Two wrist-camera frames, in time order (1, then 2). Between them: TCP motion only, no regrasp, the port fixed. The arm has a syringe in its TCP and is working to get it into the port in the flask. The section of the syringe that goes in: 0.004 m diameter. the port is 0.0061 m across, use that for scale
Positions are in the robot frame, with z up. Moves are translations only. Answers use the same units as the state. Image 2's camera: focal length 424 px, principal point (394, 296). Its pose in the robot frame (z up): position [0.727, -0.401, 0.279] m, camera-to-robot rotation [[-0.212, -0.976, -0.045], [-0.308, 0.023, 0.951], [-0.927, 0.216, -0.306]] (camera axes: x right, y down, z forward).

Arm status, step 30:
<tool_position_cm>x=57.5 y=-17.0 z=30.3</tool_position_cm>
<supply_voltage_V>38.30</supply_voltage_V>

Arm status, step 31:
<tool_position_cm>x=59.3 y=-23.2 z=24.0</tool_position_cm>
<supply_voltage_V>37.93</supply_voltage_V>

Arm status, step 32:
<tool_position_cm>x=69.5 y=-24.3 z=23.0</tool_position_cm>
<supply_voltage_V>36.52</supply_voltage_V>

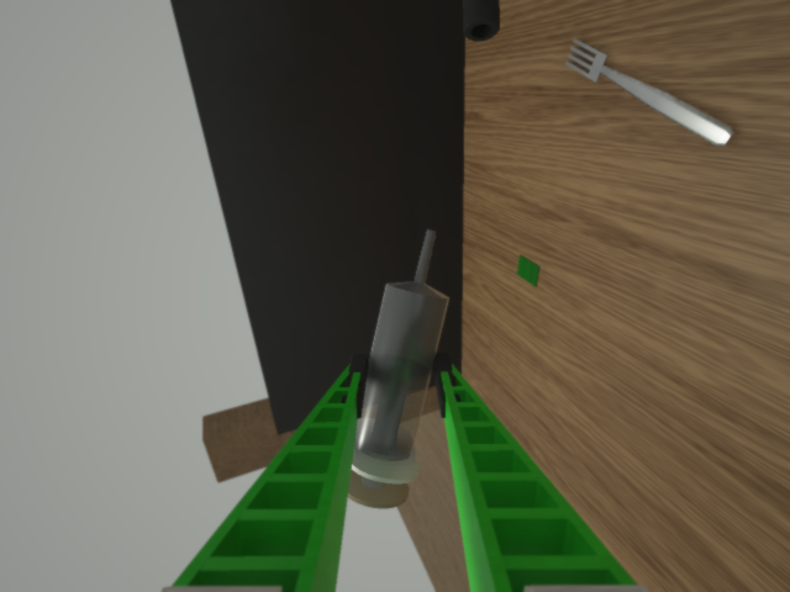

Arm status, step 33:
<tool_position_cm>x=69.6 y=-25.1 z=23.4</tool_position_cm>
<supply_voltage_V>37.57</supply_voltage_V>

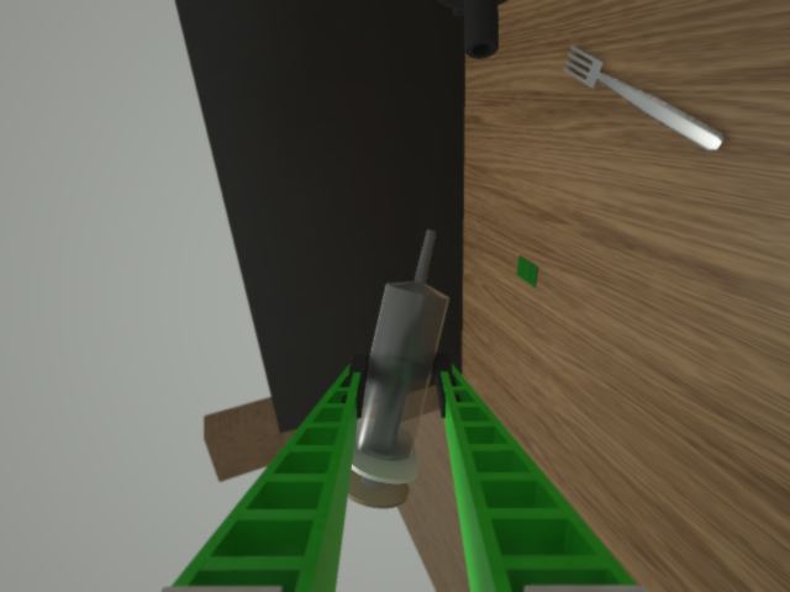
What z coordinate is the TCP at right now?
23.4
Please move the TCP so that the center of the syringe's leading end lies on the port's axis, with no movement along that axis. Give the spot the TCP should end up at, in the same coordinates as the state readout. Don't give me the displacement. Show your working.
Now at x=69.6 y=-25.1 z=23.4
Move by x=-0.1 y=-2.5 z=-0.7
x: 69.6 - 0.1 = 69.5
y: -25.1 - 2.5 = -27.6
z: 23.4 - 0.7 = 22.7
So: x=69.5 y=-27.6 z=22.7
